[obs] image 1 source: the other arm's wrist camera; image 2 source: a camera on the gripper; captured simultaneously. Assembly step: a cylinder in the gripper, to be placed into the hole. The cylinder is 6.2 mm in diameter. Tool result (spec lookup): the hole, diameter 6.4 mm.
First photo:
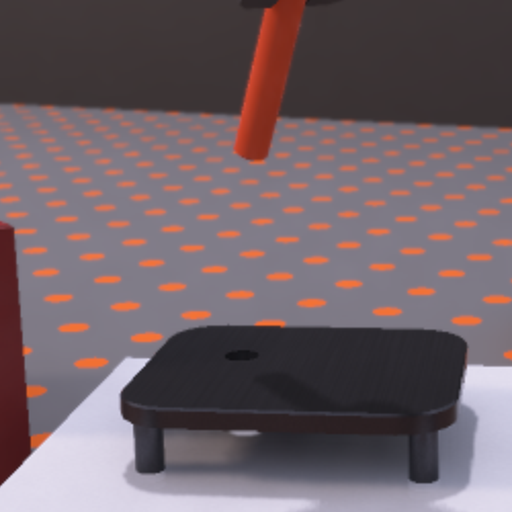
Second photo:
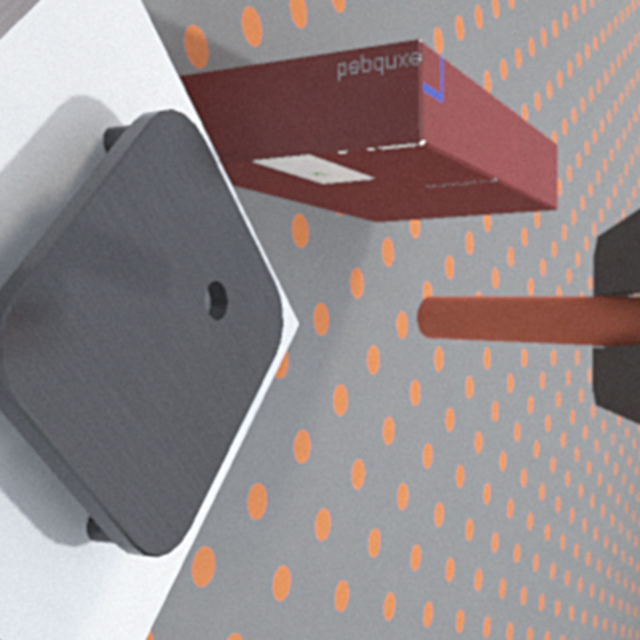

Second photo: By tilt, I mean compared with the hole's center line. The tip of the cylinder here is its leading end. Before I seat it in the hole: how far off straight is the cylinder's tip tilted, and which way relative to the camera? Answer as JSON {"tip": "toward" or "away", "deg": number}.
{"tip": "away", "deg": 21.6}
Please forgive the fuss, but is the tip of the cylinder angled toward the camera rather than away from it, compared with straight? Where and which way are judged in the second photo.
No
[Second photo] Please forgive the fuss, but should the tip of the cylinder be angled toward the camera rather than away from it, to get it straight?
Yes
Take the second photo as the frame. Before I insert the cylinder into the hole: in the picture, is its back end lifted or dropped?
Dropped
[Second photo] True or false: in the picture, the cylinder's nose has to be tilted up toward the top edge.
False
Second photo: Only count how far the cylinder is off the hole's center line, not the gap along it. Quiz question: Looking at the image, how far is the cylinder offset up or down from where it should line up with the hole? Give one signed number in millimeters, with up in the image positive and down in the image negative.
-3.5 mm
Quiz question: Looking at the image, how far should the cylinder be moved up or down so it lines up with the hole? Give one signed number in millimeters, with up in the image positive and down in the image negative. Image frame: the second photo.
+3.5 mm
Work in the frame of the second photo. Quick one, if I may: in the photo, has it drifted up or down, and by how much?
Down, 3.5 mm
